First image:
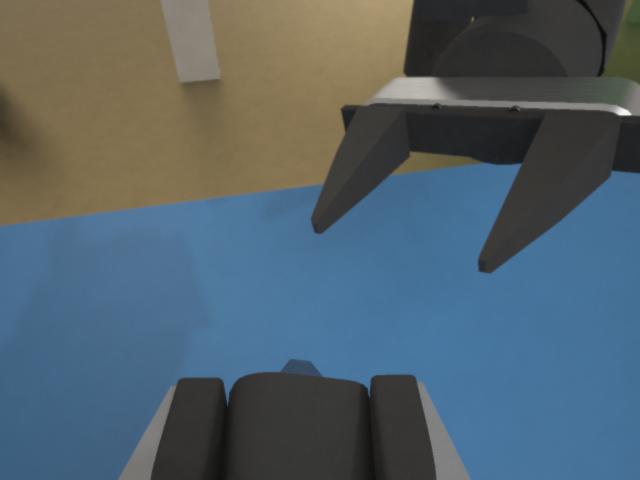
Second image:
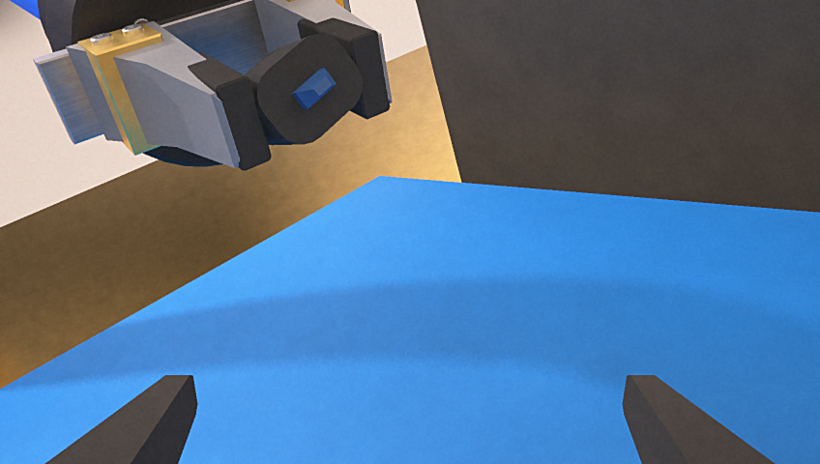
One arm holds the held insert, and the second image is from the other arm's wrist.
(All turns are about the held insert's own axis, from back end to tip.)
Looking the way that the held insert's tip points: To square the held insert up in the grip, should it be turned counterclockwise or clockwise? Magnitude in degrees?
counterclockwise, 19°

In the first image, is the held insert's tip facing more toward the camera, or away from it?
away

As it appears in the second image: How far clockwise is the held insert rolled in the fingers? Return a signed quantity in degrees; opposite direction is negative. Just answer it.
-19
